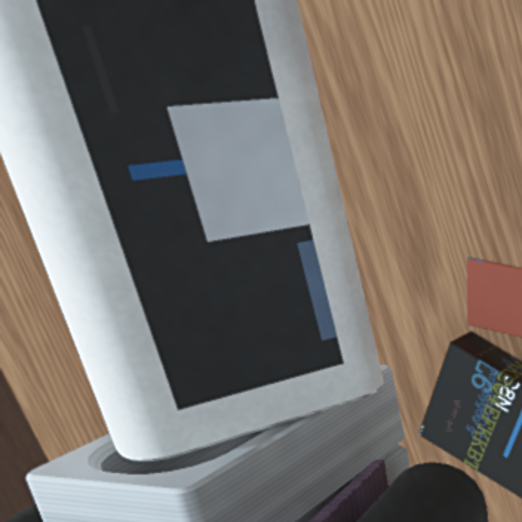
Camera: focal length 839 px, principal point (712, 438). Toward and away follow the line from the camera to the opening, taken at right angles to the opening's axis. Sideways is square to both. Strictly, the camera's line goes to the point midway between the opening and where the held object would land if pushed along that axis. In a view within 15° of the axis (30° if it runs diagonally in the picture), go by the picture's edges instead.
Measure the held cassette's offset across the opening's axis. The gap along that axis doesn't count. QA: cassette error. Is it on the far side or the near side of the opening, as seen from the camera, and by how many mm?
Near side, 4 mm

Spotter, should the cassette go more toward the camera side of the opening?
No

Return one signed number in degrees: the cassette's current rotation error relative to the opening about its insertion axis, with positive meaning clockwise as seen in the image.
33

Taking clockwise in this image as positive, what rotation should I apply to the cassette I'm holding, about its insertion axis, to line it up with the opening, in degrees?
-33°

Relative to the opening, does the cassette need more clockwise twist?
No.

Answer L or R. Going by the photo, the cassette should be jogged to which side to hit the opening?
L

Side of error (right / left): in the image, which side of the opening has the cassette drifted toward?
Right

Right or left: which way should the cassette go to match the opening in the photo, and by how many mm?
Left, 3 mm

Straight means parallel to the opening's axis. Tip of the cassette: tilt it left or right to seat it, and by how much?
Left by 2°

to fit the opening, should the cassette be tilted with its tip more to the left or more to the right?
left
